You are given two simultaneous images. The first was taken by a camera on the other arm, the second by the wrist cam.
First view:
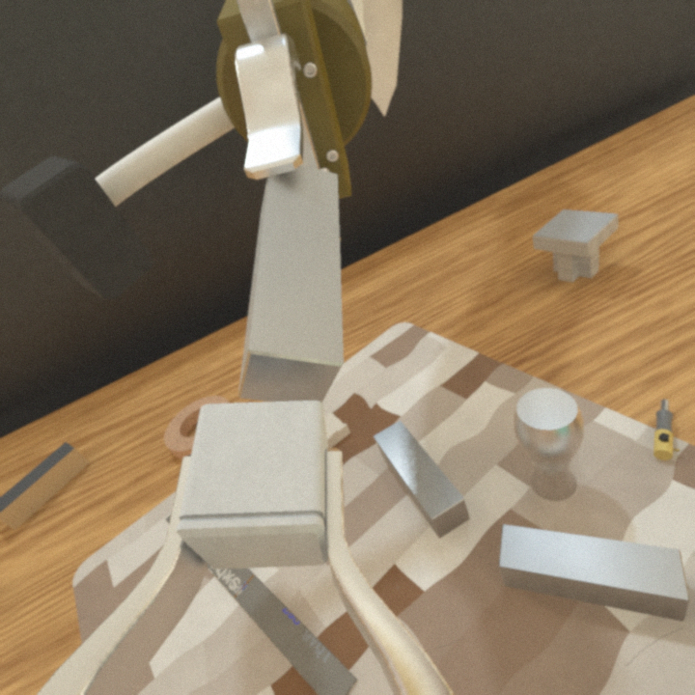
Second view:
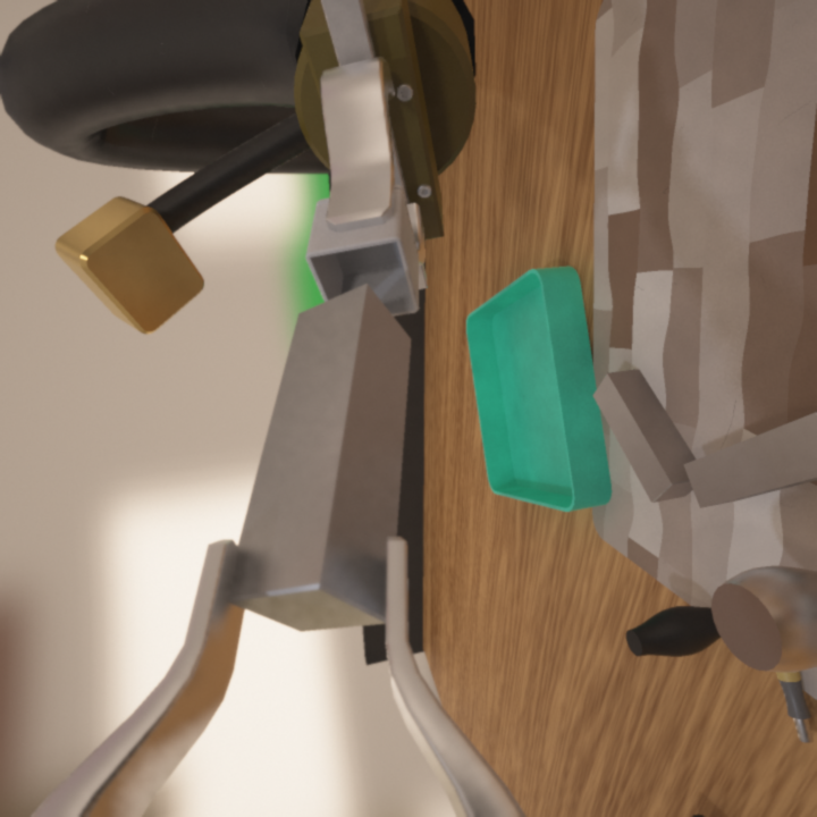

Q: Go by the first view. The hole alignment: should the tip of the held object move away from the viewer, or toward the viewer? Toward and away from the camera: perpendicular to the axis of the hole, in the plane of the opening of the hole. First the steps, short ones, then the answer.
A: The first view: tip at (287, 383), hole at (270, 430)
The second view: tip at (356, 325), hole at (364, 285)
Let g be the gap along the axis, d the offset away from the first view's camera, and s the offset to the right in the first view
s ≈ 3.2 mm
In the first view it looks 11.1 mm out along the axis: 0.88 g - 0.47 d + 0.01 s = 11.1
In the second view it looks -1.3 mm across the axis (right is positive): 0.87 d + 0.49 s = -1.3
Solving: g = 10.8 mm, d = -3.3 mm
Answer: away
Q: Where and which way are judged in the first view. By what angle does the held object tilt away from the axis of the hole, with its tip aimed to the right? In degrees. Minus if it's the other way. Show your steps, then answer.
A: Tip at (287, 383)
50 mm back along its center line: (295, 238)
If it were straight, that would be at (296, 245)
The difference has a component of 1.4 px to the left
At about 3.36 px/mm, that's 1.4 / 3.36 = 0.4 mm
Its rear end leans asin(0.4 / 50) = 0° that way
Answer: 0
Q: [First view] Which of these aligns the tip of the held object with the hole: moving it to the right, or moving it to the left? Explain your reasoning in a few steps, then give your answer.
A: Tip at (287, 383), hole at (270, 430)
Gap along the axis ≈ 10.8 mm
Pushed straight in, it lands at (285, 424)
Its miss has a component of 14.6 px to the right
Scale that way ≈ 4.57 px/mm
Offset = 14.6 / 4.57 = 3.2 mm
Answer: left
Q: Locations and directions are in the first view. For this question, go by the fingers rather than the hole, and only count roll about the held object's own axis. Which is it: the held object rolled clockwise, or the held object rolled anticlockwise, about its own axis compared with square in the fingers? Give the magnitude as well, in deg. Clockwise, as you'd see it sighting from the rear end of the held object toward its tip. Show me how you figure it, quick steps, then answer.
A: Across its tip, its midline runs from (245, 377) to (328, 388)
Square in the fingers, that would run from (248, 388) to (328, 377)
So it's rolled about 30° anticlockwise
Answer: 30° anticlockwise
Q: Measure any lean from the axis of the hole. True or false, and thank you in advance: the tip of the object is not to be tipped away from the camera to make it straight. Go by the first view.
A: True
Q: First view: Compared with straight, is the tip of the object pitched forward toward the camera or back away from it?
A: The tip is pitched back away from the camera.
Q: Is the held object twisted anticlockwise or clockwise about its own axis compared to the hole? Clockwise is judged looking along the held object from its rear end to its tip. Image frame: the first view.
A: anticlockwise
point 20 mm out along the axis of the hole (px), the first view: (276, 359)
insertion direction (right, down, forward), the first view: [0.03, 0.78, -0.62]
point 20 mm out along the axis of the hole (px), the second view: (360, 338)
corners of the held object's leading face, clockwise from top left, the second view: (302, 312), (366, 284), (408, 336), (347, 359)
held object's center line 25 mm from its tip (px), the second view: (343, 401)
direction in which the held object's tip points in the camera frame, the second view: [0.06, -0.80, 0.60]
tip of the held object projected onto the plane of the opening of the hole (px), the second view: (358, 297)
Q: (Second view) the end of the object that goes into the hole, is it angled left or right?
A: right
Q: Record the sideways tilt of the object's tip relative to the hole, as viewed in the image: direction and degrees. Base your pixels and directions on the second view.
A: Right, 3°
